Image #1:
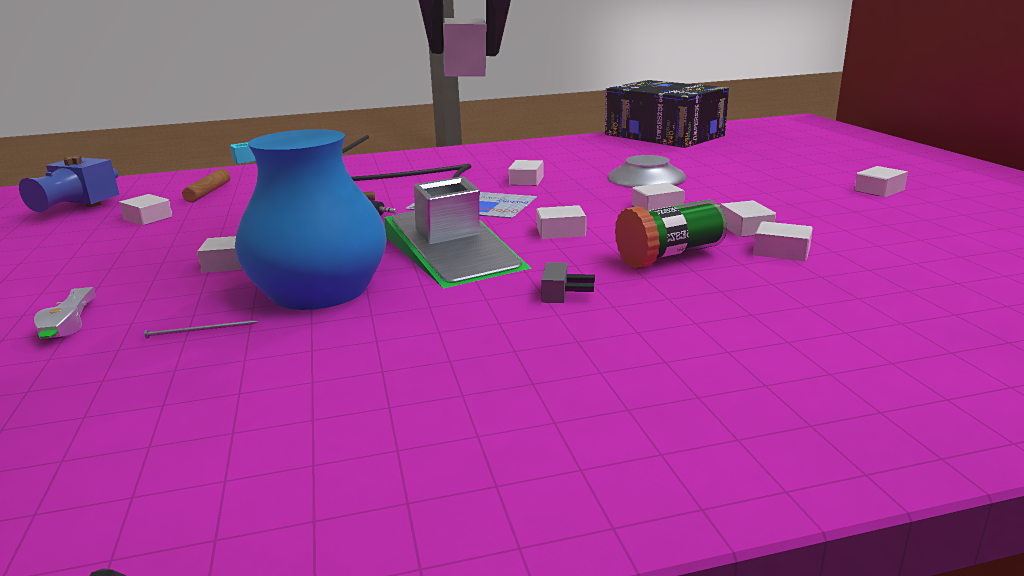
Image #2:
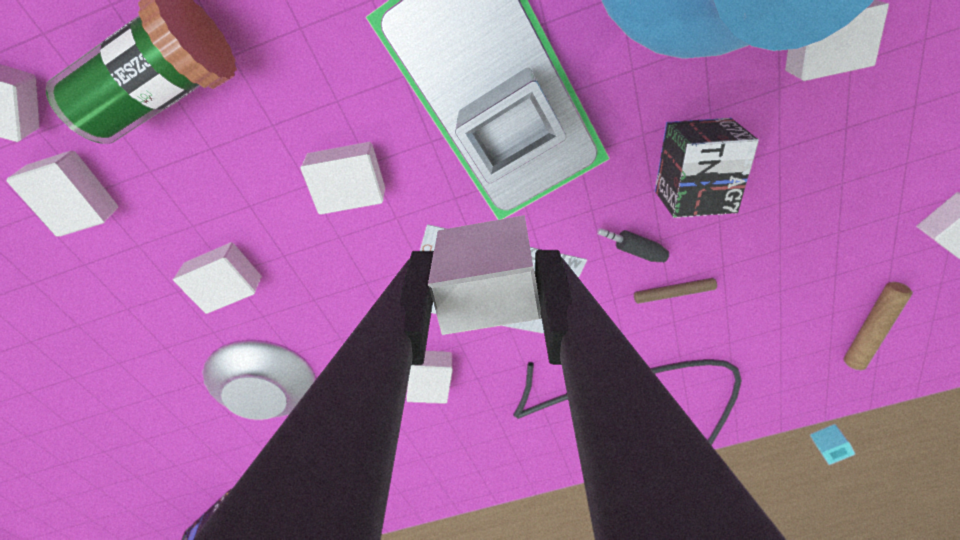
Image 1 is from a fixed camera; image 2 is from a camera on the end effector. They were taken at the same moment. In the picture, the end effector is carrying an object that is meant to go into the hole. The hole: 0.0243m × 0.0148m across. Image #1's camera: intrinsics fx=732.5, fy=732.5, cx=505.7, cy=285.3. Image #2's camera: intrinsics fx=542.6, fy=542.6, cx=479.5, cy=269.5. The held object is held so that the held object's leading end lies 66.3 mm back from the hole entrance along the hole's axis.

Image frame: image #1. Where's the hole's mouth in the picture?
[446, 187]
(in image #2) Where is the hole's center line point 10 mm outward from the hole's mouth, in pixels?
[512, 142]
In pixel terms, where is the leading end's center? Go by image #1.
[464, 73]
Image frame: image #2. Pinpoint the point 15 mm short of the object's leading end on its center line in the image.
[485, 271]
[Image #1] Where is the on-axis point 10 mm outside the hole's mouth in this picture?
[446, 171]
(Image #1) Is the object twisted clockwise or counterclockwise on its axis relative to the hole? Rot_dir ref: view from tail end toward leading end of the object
Clockwise
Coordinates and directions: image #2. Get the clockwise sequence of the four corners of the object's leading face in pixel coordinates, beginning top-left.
[441, 231], [522, 217], [529, 257], [451, 271]
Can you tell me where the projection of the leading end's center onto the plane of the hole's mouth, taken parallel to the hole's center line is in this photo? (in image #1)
[464, 180]
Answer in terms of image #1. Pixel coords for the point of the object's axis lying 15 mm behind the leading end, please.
[464, 47]
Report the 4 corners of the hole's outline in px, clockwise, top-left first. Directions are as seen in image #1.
[423, 185], [459, 179], [469, 188], [432, 194]
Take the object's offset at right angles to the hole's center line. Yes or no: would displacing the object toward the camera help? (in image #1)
Yes
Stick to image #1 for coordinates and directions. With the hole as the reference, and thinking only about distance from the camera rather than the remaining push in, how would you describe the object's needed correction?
Closer to the camera
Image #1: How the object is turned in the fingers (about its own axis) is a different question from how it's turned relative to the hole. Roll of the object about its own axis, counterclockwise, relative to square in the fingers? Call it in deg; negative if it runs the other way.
10
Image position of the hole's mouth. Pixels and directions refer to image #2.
[510, 134]
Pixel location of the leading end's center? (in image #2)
[485, 244]
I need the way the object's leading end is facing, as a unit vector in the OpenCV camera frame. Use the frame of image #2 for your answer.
[0.01, -0.48, 0.88]
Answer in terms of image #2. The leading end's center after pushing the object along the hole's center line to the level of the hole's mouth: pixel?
[485, 167]
